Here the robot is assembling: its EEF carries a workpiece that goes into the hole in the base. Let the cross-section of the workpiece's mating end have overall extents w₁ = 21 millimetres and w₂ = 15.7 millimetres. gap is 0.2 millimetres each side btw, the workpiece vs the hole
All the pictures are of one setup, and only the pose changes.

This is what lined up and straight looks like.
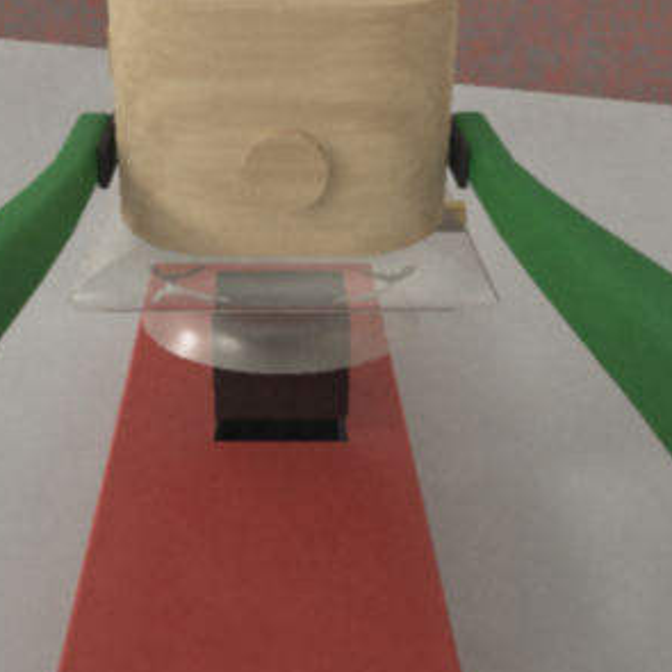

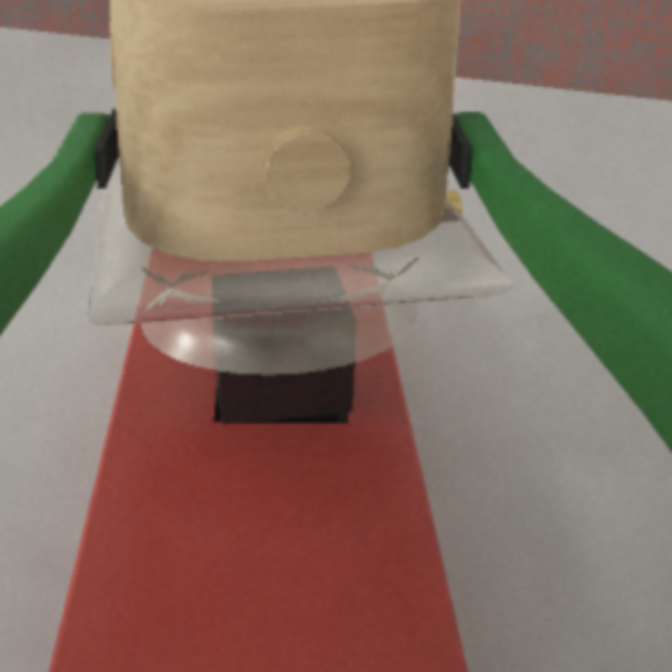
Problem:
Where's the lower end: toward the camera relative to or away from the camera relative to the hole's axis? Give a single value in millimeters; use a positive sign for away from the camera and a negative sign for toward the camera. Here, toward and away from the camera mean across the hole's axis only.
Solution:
0.0
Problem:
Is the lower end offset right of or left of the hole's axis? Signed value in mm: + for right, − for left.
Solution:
0.0
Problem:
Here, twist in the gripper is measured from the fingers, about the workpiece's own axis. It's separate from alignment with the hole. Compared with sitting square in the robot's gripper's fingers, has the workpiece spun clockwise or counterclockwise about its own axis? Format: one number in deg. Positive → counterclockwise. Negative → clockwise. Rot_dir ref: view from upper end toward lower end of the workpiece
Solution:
7
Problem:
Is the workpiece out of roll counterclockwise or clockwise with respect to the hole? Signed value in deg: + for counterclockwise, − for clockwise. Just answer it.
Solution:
7
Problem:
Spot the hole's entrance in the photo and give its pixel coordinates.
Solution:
[280, 389]
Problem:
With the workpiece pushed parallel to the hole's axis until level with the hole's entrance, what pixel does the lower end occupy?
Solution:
[280, 389]

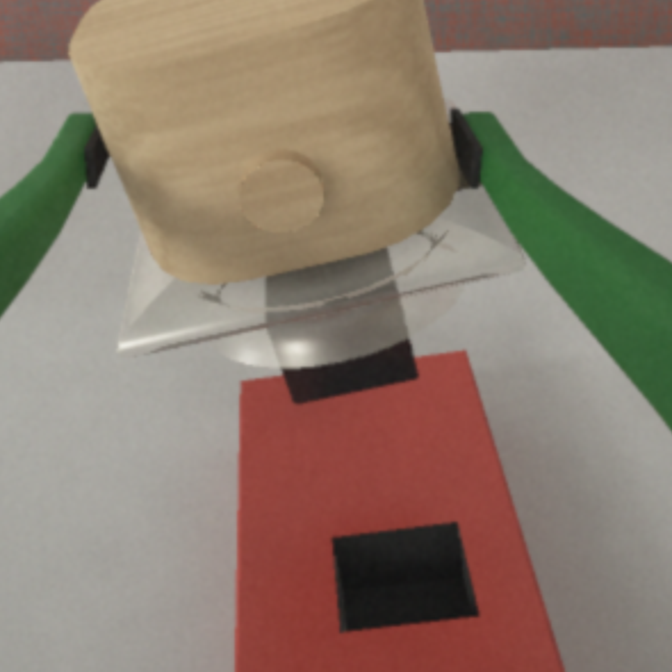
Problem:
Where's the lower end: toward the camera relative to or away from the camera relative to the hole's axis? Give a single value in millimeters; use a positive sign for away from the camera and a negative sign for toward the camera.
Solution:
22.4
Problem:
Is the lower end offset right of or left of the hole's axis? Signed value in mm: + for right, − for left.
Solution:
-2.3
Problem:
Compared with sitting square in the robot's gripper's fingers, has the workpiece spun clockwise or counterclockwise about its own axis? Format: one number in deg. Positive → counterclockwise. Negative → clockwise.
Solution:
1
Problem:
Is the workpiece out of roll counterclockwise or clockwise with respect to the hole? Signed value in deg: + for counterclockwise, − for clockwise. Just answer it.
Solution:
0
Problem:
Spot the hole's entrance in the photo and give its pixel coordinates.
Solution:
[401, 574]
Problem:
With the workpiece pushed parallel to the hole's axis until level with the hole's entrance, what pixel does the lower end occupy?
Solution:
[369, 460]

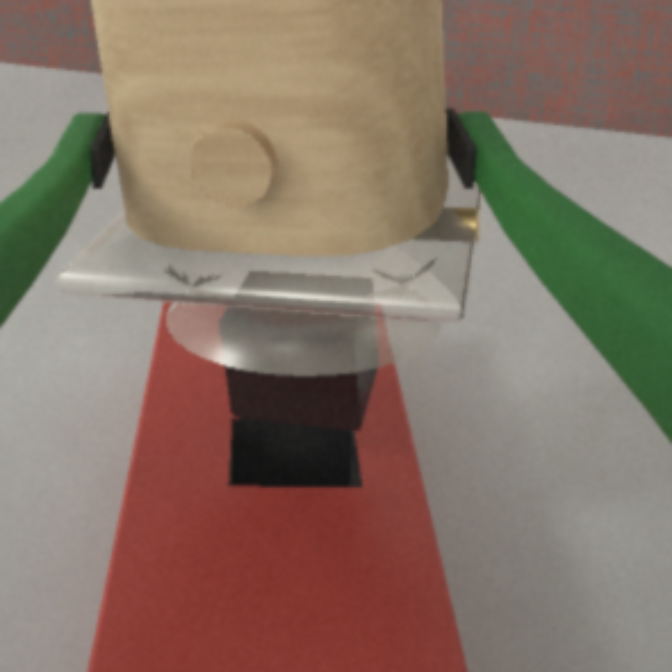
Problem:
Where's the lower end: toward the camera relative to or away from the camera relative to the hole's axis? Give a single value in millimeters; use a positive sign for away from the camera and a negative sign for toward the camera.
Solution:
0.2
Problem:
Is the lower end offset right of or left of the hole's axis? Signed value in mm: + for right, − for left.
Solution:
2.0
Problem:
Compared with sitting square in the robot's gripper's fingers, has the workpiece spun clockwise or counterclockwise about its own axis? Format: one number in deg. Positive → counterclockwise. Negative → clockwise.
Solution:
-17
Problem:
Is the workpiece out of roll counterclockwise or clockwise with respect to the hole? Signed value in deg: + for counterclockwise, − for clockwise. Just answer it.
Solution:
-17
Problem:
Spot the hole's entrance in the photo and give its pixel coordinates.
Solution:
[293, 451]
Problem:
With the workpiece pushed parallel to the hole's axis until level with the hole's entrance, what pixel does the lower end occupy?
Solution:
[305, 450]

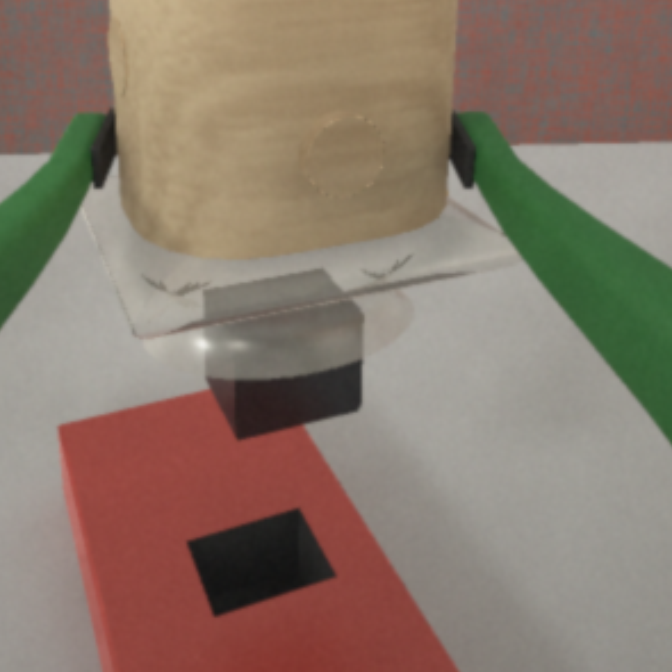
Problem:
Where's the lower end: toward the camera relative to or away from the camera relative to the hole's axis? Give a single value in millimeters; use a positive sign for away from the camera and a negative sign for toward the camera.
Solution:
3.2
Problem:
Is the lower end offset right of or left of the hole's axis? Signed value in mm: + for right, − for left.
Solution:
3.7
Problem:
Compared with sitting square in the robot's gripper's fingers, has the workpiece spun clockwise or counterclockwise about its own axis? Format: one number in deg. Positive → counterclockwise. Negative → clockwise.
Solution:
20
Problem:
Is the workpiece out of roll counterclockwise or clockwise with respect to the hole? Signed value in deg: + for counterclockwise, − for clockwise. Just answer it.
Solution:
-1
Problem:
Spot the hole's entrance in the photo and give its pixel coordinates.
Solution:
[259, 558]
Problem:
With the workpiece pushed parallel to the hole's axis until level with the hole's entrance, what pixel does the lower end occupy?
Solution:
[281, 543]

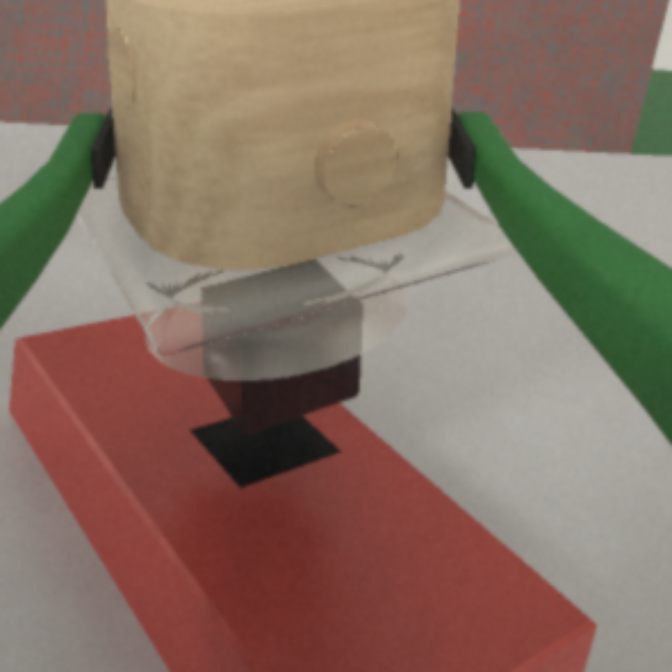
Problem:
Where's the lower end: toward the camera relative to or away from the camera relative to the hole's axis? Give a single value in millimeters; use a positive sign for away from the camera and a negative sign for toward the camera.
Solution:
-2.7
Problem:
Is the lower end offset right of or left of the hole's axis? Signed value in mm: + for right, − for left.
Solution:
1.0
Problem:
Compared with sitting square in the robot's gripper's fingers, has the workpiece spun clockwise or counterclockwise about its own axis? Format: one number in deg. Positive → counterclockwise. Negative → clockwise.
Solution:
26
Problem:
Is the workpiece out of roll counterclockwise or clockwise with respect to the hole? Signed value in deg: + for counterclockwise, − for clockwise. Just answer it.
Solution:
-9
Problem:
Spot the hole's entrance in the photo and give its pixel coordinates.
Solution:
[265, 441]
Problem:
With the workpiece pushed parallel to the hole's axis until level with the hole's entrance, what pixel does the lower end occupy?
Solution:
[269, 452]

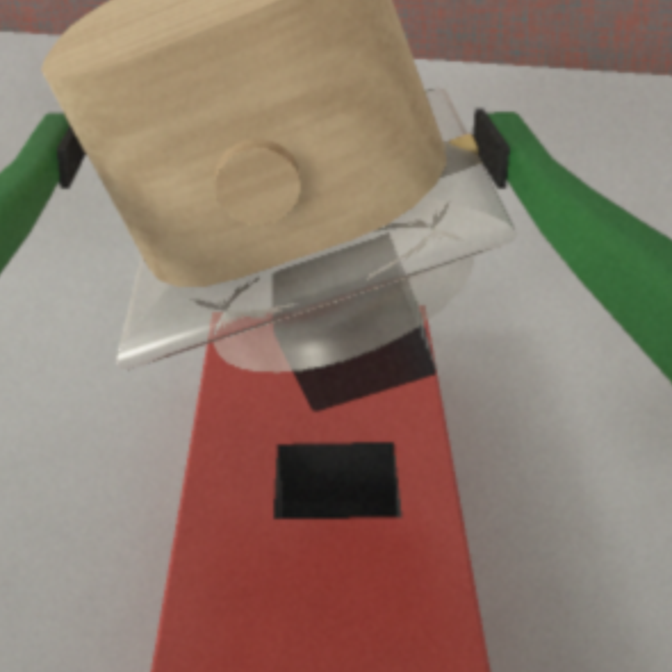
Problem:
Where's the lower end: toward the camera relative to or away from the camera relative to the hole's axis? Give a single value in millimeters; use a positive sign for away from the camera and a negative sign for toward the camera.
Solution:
3.9
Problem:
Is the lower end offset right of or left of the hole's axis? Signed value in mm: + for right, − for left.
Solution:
6.9
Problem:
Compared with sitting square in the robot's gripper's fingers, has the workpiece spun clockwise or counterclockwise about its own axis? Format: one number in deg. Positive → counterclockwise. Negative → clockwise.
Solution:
0
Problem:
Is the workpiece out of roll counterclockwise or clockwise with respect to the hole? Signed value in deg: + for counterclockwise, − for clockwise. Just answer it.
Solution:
3
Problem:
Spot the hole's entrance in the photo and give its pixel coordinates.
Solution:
[336, 479]
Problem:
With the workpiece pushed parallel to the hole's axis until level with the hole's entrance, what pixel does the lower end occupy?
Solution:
[374, 460]

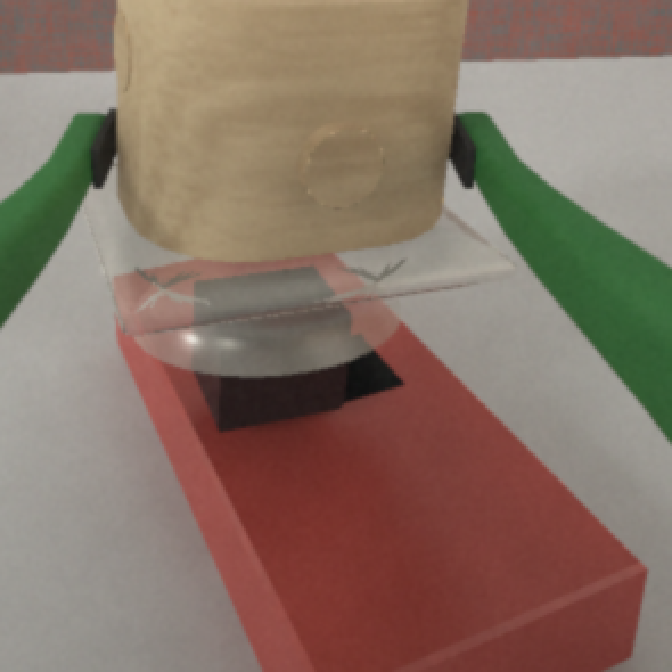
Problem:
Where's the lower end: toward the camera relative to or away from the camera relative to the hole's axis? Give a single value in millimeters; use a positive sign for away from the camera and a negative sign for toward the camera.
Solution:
-9.5
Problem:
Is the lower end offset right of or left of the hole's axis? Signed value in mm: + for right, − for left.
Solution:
-10.8
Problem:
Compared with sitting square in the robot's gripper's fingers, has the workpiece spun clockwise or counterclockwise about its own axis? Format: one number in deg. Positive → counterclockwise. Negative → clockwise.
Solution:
19
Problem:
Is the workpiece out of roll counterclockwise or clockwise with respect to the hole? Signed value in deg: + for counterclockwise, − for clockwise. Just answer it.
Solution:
-4
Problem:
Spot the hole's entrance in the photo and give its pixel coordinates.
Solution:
[329, 373]
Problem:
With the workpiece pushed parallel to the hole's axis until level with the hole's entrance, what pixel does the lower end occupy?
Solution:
[265, 407]
